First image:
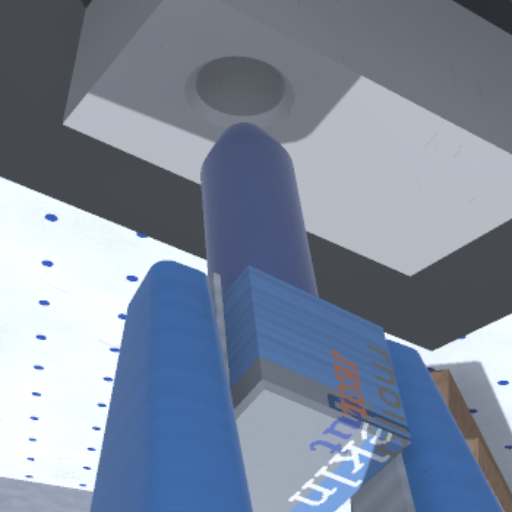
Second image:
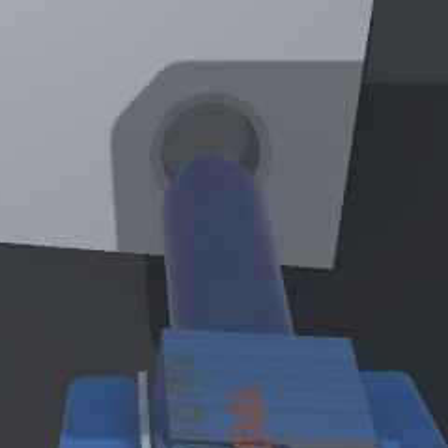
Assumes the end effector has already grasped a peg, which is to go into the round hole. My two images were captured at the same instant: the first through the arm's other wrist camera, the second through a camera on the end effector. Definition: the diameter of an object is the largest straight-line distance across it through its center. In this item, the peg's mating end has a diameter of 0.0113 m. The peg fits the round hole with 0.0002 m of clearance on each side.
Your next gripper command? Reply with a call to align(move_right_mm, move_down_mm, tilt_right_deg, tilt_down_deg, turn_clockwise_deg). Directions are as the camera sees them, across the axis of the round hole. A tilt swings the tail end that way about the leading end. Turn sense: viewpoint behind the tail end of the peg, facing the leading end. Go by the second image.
align(0.8, -1.1, -2, -22, 0)
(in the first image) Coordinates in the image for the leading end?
(243, 144)
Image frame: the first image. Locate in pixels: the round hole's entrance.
(239, 94)
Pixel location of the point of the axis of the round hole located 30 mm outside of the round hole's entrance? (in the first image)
(216, 296)
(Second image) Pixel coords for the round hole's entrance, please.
(211, 155)
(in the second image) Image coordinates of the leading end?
(208, 176)
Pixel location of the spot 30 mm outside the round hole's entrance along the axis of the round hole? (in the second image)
(232, 202)
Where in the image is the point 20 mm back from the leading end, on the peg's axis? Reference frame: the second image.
(224, 283)
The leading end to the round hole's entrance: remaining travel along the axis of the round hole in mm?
8.3 mm
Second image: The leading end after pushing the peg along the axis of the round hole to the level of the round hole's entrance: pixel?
(204, 164)
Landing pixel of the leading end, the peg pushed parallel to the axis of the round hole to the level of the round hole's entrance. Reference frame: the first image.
(248, 92)
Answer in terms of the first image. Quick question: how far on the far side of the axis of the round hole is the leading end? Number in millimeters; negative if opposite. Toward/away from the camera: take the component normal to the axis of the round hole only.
-0.6
